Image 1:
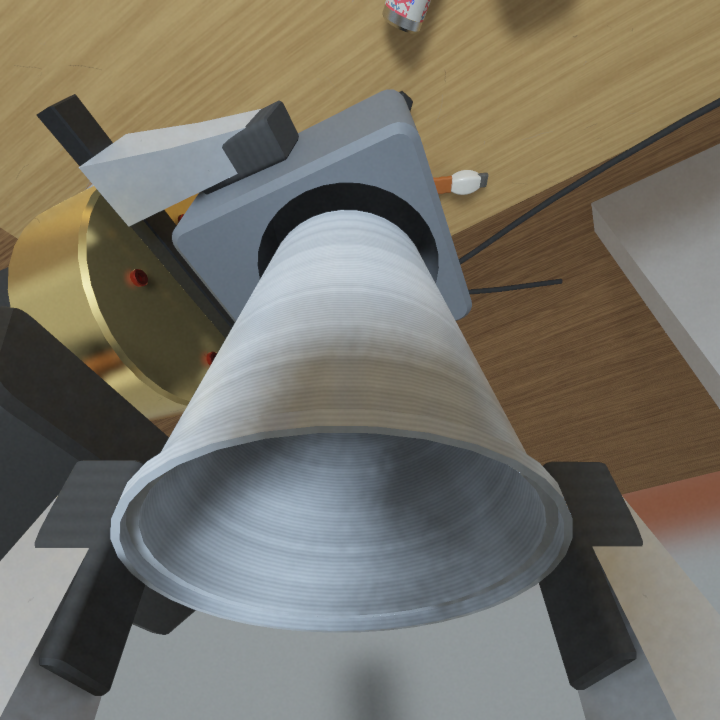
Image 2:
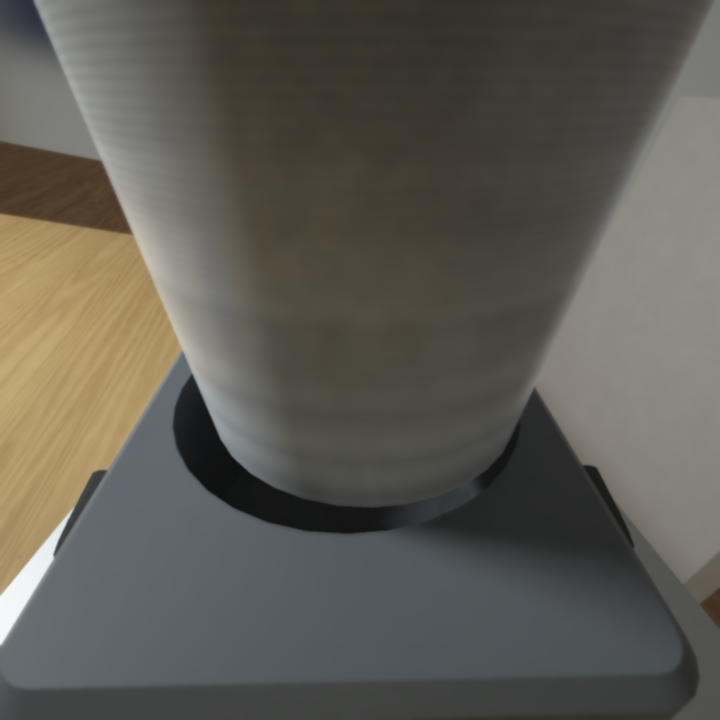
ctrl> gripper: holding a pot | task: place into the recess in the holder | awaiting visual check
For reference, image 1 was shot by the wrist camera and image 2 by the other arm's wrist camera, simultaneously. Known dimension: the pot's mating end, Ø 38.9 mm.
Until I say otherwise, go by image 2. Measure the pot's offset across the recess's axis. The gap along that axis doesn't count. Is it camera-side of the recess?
Yes.
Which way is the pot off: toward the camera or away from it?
Toward the camera, 1.1 mm.
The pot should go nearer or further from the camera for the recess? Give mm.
Further, 1.1 mm.
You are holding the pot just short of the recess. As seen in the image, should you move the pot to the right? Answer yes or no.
No
